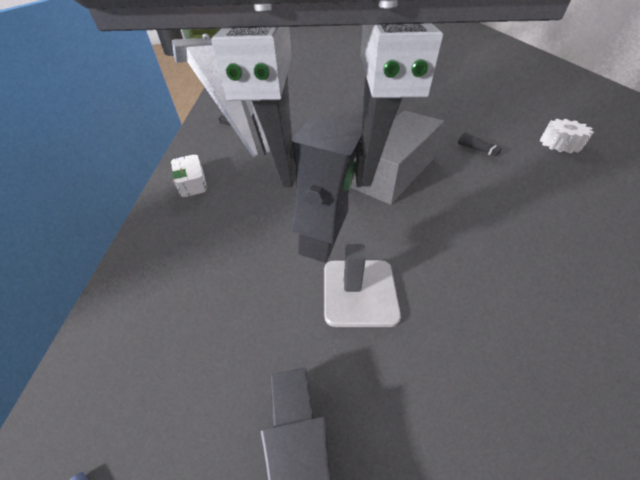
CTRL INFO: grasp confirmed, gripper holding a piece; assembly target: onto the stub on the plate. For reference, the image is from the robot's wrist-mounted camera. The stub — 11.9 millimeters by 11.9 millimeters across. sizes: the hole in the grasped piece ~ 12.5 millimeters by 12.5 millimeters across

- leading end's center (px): (316, 248)
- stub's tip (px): (355, 251)
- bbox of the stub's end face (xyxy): [345, 244, 366, 258]
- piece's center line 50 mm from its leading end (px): (325, 179)
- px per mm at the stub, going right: 1.6
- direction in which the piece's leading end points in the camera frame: [-0.09, 0.70, 0.70]
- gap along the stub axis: 3.0 mm
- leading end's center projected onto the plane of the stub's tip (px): (317, 251)
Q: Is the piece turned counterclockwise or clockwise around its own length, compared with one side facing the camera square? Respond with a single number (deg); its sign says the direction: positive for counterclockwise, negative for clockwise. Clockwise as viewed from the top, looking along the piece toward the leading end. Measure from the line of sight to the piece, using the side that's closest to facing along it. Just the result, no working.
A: -14.1
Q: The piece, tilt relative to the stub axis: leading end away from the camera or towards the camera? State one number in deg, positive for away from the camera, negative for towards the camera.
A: -0.8
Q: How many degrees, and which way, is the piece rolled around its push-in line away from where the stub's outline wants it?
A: 18.0° clockwise.
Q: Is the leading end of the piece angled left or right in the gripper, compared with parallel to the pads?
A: left
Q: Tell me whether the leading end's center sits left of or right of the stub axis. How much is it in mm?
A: left, 23.8 mm
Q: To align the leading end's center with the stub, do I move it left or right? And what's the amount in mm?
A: right, 23.8 mm
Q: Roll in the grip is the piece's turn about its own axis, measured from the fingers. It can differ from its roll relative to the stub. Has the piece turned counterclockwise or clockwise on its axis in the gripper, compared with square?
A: clockwise
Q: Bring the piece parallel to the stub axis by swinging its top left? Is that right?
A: yes
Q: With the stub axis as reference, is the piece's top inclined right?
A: yes
